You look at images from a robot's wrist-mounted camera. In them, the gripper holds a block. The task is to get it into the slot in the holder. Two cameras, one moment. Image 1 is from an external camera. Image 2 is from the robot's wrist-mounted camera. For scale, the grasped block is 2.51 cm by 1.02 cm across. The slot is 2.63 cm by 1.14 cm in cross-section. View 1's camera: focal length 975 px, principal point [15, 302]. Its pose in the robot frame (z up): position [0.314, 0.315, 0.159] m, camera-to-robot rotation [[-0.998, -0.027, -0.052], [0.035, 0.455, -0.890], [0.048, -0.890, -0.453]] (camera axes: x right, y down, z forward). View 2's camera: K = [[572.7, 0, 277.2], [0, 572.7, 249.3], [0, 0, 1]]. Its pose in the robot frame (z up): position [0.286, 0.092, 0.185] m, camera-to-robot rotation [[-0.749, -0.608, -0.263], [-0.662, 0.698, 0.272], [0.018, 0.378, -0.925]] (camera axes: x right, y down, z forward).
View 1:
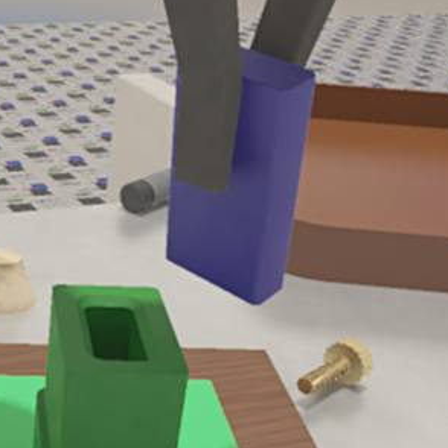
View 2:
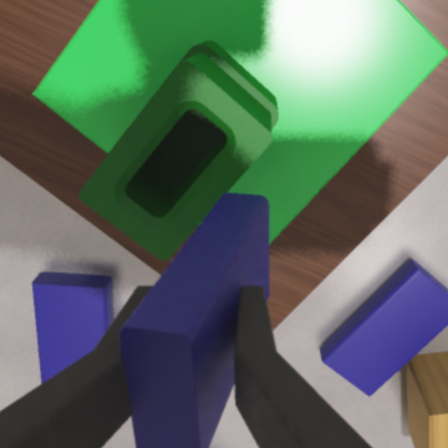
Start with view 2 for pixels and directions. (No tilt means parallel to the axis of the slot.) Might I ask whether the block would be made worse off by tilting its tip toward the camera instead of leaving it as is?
Yes
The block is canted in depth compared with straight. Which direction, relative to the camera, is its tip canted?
Toward the camera
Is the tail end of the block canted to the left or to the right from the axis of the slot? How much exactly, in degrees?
Left, 10 degrees
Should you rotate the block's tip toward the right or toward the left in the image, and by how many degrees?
Toward the left, 10°
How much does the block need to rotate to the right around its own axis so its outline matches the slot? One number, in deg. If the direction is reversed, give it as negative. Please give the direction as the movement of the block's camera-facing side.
41
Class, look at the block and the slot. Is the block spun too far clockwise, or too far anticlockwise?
anticlockwise
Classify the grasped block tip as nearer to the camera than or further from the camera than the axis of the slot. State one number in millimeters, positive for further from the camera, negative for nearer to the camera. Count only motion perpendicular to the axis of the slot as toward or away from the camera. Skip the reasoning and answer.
8.4
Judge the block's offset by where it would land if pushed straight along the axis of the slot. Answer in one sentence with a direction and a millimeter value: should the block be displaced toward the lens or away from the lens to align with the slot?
It should be displaced 8.4 mm toward the lens.
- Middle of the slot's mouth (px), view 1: [115, 325]
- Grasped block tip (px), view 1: [222, 271]
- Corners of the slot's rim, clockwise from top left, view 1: [83, 298], [133, 299], [151, 356], [96, 355]
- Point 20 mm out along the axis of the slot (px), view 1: [124, 241]
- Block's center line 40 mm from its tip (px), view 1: [240, 102]
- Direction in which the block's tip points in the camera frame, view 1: [0.05, 0.78, 0.63]
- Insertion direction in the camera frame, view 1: [-0.05, 0.89, 0.45]
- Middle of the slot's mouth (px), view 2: [174, 167]
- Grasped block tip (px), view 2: [246, 248]
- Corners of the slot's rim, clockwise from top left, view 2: [190, 105], [231, 140], [158, 224], [118, 193]
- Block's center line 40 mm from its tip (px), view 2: [181, 367]
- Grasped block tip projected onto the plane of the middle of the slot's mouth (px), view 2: [247, 226]
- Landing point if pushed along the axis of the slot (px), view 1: [213, 328]
